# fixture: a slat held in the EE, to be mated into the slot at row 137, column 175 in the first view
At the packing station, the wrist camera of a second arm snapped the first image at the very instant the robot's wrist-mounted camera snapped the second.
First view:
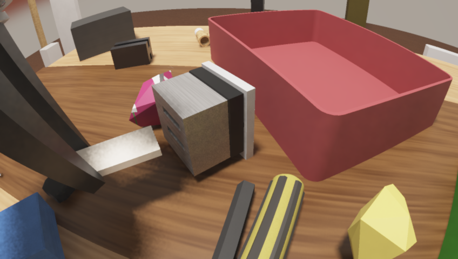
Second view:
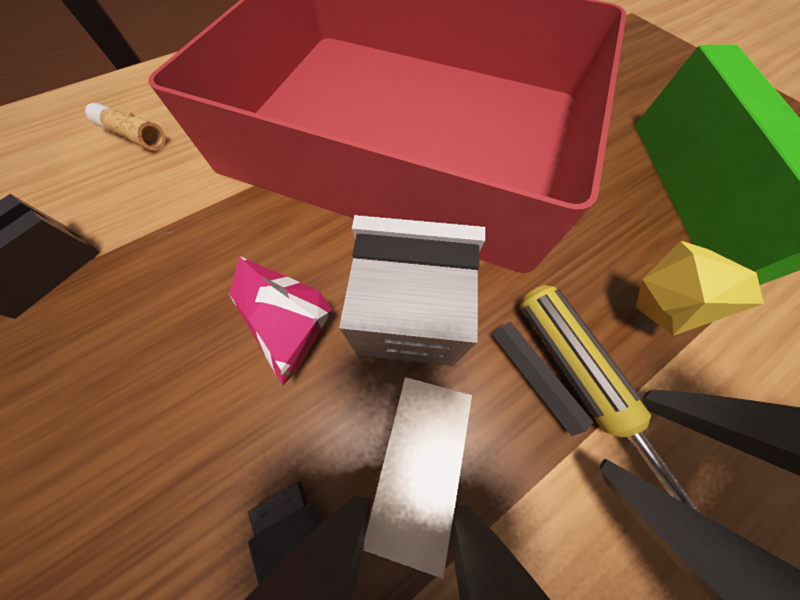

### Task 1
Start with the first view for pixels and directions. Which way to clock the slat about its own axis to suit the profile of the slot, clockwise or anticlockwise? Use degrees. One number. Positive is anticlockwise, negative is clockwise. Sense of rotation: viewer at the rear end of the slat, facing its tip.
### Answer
-3
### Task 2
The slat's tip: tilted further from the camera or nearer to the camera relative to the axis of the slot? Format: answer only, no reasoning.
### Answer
Nearer
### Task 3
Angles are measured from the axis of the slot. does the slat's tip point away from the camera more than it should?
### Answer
no
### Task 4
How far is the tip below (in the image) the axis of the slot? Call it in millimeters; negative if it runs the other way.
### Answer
-3
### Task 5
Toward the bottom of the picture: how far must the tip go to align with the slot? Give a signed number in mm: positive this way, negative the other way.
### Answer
+3
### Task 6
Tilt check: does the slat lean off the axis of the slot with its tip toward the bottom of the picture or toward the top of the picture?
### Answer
Down
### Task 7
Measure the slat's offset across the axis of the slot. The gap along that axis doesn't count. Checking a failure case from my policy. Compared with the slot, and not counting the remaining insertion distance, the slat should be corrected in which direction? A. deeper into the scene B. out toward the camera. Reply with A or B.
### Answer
A
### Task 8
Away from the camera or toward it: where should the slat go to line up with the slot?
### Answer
Away from it
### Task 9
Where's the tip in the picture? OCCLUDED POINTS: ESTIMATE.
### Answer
[156, 139]
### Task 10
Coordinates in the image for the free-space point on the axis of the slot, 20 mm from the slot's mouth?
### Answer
[144, 151]
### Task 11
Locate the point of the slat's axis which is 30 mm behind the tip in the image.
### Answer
[102, 157]
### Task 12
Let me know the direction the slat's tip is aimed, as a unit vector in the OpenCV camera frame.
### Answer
[0.89, -0.31, 0.33]
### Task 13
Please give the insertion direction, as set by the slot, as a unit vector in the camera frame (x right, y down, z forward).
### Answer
[0.81, -0.39, 0.43]
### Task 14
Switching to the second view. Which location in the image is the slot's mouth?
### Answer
[415, 353]
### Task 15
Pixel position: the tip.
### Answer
[437, 386]
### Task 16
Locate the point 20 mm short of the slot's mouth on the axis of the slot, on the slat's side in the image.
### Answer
[410, 407]
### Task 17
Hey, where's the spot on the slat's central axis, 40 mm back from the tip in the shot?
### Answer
[408, 528]
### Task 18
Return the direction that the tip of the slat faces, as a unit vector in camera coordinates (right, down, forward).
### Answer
[0.26, -0.89, 0.38]
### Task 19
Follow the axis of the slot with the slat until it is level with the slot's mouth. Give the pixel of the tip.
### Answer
[439, 348]
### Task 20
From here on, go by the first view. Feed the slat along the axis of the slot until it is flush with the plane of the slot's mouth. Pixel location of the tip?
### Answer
[178, 129]
